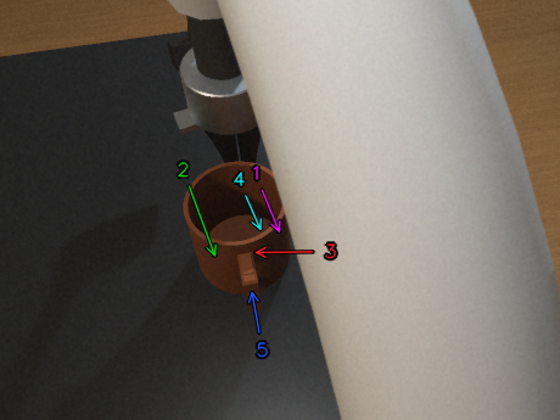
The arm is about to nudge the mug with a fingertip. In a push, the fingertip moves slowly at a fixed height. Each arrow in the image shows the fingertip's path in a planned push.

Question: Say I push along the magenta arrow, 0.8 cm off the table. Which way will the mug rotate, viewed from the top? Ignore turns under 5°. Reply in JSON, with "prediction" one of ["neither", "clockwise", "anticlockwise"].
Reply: {"prediction": "clockwise"}

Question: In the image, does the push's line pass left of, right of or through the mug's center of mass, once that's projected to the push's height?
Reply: Right of it

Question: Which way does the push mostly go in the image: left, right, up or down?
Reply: down
